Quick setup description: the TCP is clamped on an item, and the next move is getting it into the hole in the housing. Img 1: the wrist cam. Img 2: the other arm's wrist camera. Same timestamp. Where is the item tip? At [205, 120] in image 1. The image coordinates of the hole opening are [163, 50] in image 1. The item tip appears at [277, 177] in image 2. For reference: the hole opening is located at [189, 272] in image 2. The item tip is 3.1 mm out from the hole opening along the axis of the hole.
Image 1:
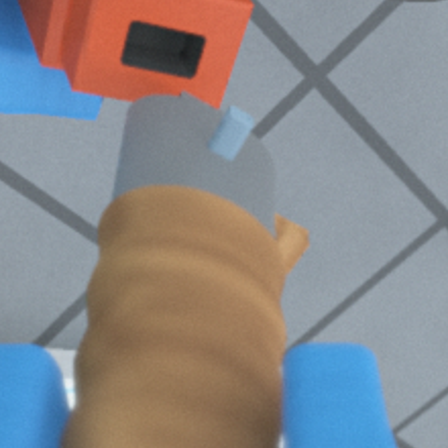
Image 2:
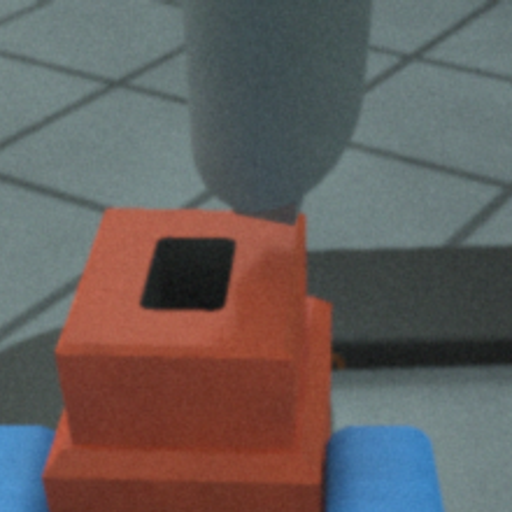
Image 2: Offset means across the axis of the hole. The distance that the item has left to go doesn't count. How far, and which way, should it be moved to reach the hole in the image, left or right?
5.1 mm left
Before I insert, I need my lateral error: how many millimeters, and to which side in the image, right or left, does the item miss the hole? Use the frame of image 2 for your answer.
5.1 mm, right
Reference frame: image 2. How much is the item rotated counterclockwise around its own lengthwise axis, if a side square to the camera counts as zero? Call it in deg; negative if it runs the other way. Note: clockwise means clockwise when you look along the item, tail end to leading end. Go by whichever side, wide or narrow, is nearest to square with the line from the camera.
-12.1
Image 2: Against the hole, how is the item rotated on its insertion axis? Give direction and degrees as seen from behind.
Clockwise 9.5°
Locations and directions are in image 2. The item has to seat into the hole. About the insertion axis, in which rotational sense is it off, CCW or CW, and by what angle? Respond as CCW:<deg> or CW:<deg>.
CW:9.5
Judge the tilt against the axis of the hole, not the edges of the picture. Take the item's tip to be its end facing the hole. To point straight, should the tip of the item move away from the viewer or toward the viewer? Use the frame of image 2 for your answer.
toward
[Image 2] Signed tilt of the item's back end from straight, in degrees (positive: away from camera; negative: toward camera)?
-18.3°
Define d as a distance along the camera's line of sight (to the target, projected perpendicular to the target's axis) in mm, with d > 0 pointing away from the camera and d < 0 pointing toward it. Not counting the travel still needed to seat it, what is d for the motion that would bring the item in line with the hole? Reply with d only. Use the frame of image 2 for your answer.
-4.3
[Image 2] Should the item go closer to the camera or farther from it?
Closer
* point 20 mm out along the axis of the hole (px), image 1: [222, 172]
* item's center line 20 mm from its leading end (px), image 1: [195, 242]
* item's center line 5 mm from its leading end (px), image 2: [279, 101]
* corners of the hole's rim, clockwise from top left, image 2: [157, 236], [237, 238], [224, 311], [137, 309]
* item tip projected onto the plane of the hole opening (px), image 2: [278, 230]
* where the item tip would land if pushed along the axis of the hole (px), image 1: [196, 103]
